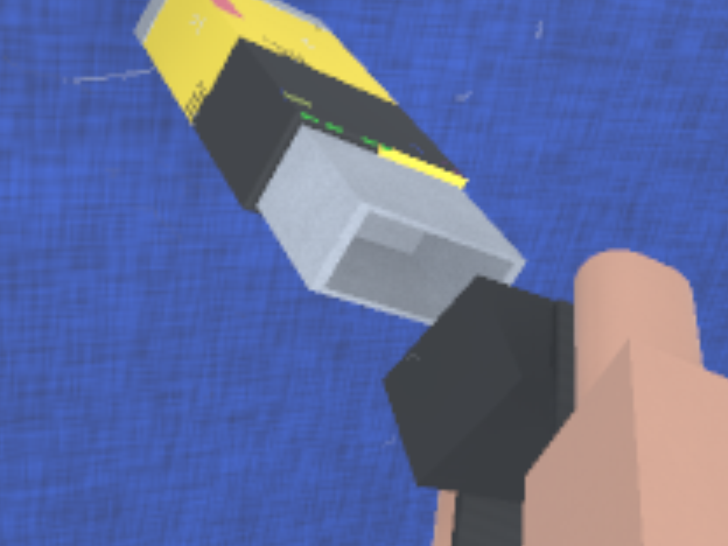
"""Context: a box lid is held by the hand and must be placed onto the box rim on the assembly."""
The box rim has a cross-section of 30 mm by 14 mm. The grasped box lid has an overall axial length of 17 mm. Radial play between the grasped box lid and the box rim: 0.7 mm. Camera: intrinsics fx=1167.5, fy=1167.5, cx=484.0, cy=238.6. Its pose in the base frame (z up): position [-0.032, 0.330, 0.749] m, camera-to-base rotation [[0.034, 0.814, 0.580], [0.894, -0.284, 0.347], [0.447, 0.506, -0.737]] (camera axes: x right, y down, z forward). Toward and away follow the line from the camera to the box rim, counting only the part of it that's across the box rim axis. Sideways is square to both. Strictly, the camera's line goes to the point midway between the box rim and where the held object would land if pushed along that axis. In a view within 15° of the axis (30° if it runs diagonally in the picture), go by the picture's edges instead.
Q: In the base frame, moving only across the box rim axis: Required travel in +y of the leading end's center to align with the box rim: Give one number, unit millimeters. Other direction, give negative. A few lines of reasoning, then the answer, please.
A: Move right ≈ -4.6 mm, along [-0.45, 0.89, 0.00]
Move away from the camera ≈ -9.2 mm, along [0.89, 0.45, 0.00]
y: -4.6 × 0.89 + -9.2 × 0.45 = -8.2 mm
Final answer: -8.2
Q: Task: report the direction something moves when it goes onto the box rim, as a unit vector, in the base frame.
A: [0.00, 0.00, -1.00]
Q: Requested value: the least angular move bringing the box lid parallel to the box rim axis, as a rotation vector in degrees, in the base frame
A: [-8, -11, 0]
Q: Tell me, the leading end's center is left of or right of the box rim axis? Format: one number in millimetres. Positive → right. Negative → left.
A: 4.6
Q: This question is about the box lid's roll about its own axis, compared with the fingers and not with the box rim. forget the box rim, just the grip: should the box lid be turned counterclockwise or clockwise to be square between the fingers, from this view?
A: counterclockwise
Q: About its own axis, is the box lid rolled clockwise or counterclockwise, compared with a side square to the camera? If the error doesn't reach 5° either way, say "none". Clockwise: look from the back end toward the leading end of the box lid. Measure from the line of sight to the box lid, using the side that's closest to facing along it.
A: counterclockwise
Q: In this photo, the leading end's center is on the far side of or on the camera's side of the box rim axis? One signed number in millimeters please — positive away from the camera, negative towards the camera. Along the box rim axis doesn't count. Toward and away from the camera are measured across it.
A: 9.2
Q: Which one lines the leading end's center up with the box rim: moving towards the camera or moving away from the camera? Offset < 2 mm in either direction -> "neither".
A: towards
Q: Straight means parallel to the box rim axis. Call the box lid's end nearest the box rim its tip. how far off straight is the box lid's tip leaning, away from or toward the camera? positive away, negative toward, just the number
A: -6°
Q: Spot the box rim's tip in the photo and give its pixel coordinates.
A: (423, 274)
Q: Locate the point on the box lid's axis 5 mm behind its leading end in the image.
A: (544, 385)
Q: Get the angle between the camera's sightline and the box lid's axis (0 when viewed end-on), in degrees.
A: 55
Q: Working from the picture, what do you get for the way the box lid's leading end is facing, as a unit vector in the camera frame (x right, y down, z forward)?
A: [-0.31, -0.69, 0.66]
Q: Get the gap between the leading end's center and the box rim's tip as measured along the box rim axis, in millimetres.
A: 16.0
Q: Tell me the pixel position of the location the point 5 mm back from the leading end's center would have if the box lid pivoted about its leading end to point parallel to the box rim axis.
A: (549, 378)
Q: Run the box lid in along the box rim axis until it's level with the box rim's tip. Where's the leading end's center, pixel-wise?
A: (478, 291)
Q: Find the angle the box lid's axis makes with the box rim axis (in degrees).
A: 14
